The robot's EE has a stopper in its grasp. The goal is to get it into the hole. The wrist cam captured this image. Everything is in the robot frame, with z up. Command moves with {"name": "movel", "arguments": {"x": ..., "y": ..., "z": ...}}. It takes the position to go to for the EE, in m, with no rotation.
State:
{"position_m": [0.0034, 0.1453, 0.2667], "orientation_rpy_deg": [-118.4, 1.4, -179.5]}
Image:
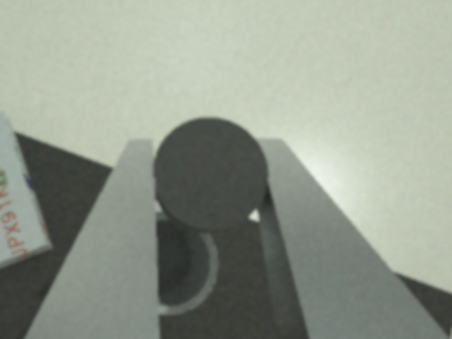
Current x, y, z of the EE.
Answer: [0.0034, 0.1453, 0.2667]

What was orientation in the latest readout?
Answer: [-118.4, 1.4, -179.5]
